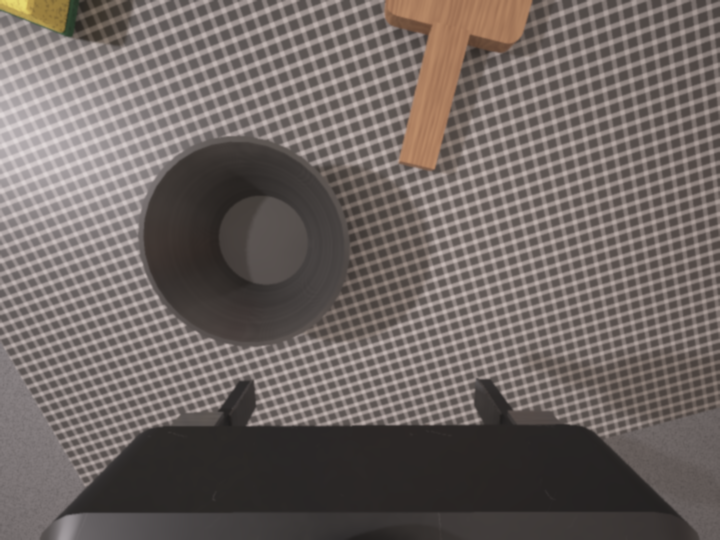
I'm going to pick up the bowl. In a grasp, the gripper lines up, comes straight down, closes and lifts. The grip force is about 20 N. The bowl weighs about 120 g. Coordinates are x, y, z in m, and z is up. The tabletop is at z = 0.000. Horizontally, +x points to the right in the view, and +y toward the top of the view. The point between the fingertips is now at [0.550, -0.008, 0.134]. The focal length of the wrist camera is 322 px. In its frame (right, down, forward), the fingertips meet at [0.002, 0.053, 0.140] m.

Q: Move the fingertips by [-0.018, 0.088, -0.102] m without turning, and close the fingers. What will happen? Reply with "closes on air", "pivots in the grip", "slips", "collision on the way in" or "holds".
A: pivots in the grip

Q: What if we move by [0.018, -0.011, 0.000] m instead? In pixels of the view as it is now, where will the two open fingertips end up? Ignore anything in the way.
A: [298, 415] and [514, 414]

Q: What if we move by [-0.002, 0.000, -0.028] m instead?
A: [269, 361] and [452, 360]

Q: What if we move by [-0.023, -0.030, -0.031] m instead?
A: [235, 410] and [408, 409]

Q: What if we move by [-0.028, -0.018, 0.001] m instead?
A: [194, 431] and [409, 430]

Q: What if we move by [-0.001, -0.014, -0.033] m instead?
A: [274, 380] and [449, 379]

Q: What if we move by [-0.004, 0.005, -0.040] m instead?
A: [272, 343] and [443, 342]

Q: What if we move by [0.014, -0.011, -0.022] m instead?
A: [298, 388] and [486, 387]

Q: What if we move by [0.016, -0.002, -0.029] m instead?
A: [304, 364] and [486, 363]
